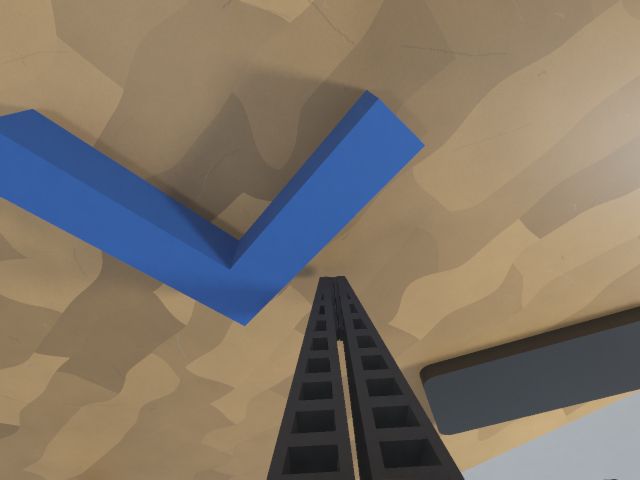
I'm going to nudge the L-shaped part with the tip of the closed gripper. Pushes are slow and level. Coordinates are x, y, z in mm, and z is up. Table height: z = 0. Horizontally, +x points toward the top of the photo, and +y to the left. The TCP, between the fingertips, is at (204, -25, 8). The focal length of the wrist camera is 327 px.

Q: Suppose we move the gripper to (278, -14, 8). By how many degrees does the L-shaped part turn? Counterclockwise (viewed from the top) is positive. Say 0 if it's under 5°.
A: 30

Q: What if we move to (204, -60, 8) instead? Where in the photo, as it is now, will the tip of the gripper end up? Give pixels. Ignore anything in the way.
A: (404, 279)

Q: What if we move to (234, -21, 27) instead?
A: (328, 250)

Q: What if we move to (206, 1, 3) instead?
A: (278, 273)

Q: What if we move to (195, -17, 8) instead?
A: (316, 296)
